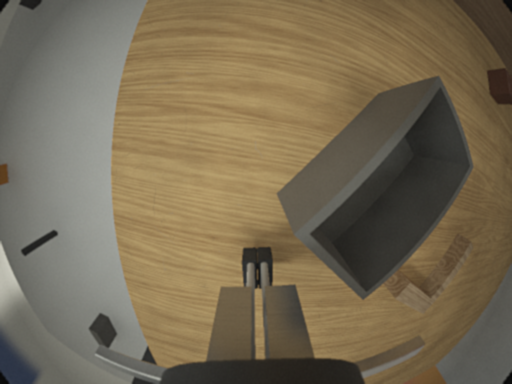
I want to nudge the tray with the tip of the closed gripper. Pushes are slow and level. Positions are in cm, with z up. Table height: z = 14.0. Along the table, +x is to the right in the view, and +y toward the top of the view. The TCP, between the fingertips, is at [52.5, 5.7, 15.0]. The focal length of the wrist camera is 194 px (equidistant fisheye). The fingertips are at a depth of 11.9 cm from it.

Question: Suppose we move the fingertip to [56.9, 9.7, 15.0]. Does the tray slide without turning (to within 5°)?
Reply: Yes.

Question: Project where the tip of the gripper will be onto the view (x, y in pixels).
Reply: [331, 200]
